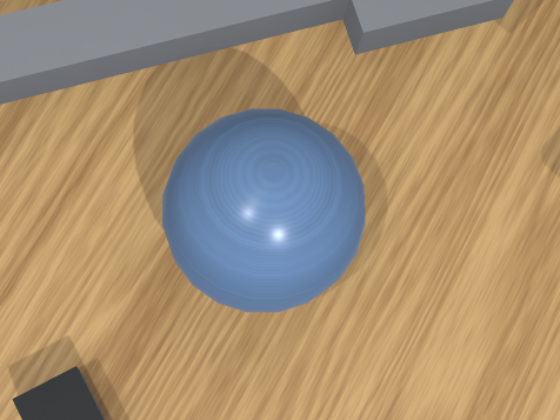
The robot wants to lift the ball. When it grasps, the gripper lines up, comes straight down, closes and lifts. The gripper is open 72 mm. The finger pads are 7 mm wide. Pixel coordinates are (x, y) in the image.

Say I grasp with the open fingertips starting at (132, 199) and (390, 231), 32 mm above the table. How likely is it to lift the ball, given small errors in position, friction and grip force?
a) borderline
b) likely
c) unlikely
b
